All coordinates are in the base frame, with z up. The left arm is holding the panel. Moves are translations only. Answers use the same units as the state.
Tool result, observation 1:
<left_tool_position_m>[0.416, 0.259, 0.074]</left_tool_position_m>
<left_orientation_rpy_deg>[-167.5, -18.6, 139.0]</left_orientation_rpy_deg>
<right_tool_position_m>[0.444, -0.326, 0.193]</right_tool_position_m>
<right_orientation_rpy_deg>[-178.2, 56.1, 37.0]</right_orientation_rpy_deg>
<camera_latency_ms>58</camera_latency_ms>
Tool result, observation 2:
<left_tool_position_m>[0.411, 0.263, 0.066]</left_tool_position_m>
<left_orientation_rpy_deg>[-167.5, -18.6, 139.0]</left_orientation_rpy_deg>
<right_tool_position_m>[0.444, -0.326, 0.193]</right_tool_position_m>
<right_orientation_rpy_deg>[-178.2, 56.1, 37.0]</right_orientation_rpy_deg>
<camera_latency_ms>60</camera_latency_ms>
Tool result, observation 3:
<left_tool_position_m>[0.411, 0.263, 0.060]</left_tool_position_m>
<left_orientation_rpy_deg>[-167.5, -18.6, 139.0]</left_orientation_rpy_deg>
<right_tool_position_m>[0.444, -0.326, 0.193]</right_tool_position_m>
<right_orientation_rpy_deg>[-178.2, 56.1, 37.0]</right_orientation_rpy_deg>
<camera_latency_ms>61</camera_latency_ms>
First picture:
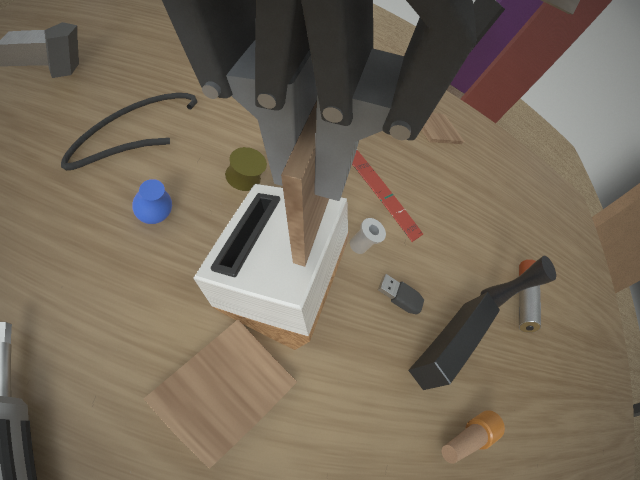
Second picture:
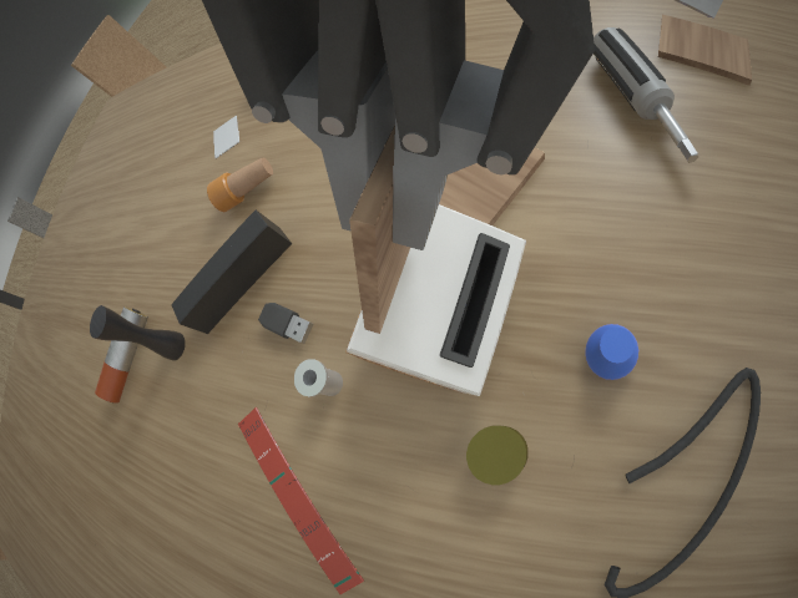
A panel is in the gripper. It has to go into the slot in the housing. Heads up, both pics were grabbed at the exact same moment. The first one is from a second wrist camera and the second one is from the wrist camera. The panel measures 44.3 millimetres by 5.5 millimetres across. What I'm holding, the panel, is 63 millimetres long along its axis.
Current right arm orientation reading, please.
[-178.2, 56.1, 37.0]
